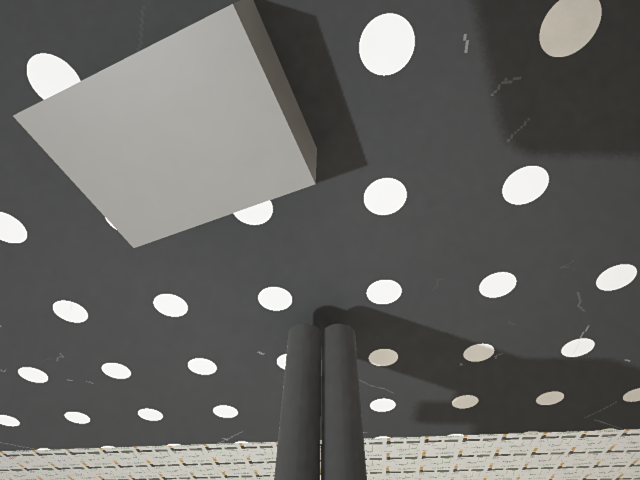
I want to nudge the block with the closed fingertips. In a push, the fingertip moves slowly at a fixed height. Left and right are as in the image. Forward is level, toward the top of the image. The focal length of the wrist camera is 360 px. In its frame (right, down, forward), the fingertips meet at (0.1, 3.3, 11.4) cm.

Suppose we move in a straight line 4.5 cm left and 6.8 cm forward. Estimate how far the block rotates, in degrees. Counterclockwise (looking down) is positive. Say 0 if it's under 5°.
-57

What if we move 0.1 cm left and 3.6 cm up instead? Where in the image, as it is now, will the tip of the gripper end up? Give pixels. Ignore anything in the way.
(316, 472)

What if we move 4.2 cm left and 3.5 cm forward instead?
(160, 259)
